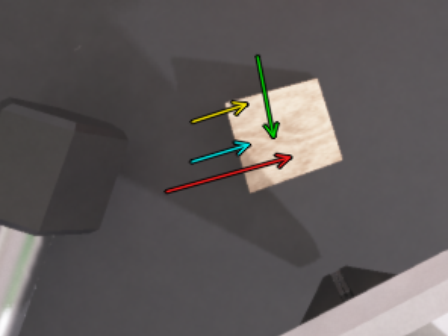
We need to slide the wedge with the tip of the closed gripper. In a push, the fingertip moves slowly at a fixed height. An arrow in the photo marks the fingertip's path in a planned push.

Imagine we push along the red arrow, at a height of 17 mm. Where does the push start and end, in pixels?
From (166, 191) to (289, 157)

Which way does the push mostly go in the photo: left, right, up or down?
right

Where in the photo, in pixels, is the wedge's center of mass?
(273, 135)

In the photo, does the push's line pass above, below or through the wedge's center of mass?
Below it

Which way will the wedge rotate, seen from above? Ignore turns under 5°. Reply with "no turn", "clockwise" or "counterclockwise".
counterclockwise
